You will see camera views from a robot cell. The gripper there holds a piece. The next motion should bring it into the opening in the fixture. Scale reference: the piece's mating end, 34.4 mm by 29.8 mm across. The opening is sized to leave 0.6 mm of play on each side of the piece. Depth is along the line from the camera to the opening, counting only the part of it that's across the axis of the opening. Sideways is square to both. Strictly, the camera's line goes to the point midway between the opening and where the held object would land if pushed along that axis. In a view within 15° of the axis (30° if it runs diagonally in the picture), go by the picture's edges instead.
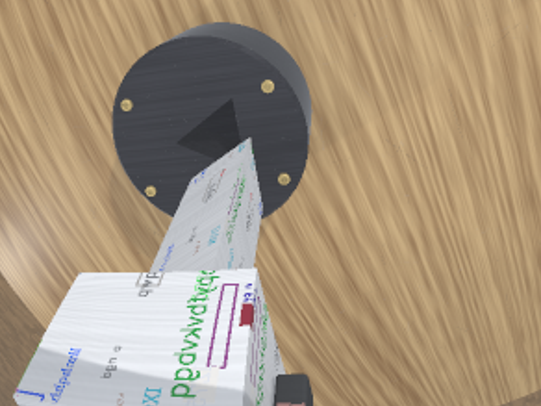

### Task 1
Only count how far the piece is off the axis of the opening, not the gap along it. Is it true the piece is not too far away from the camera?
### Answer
No
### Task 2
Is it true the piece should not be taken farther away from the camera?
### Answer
Yes
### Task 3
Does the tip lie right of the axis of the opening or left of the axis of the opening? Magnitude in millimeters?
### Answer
right, 14.0 mm
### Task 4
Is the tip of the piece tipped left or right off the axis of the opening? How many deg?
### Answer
left, 2°
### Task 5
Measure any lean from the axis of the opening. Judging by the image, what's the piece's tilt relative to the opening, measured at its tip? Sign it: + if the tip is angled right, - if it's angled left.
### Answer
-2°
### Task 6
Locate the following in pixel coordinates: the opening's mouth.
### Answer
(217, 138)
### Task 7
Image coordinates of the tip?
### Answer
(234, 175)
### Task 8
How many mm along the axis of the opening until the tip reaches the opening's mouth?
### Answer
13.3 mm
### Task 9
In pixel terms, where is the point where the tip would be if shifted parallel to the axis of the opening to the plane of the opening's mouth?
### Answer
(239, 162)
